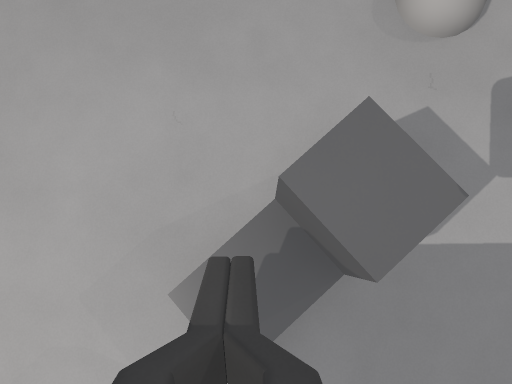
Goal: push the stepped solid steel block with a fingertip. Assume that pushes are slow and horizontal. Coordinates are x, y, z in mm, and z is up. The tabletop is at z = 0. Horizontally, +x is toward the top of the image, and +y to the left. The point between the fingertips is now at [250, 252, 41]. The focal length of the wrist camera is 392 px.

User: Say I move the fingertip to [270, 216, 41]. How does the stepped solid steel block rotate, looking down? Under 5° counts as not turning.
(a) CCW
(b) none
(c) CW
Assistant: b

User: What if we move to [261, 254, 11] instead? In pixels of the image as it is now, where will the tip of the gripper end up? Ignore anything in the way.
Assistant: [233, 248]

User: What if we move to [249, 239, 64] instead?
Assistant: [274, 296]
